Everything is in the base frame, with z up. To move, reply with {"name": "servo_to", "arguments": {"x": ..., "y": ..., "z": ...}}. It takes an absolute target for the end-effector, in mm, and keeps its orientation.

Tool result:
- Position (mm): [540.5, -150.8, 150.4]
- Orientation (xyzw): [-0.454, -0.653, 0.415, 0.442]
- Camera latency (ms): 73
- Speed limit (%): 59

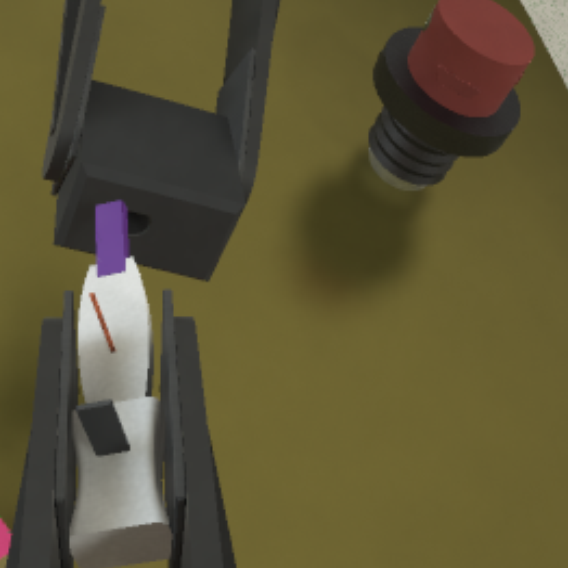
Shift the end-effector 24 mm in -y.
{"name": "servo_to", "arguments": {"x": 540.5, "y": -174.8, "z": 150.4}}
